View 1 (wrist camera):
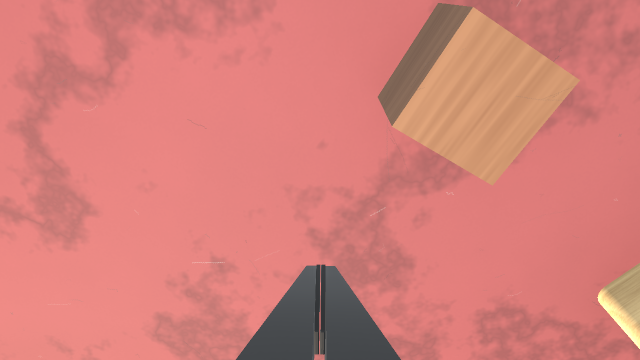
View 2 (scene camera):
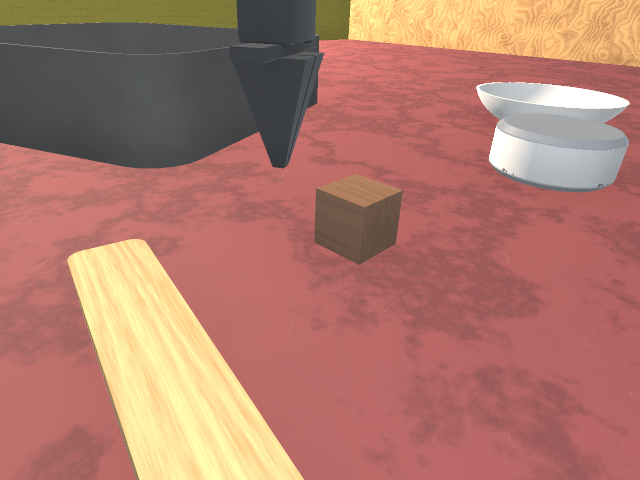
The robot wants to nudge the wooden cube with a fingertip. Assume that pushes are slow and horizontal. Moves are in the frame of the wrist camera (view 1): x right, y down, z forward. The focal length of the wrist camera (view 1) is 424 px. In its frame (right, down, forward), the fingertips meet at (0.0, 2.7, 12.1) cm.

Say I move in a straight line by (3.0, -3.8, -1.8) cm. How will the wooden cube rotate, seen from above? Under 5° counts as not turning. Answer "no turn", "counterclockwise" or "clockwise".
no turn

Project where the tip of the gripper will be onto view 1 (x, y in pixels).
(443, 132)

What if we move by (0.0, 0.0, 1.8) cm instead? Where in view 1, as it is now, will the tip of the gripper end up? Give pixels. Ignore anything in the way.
(320, 261)
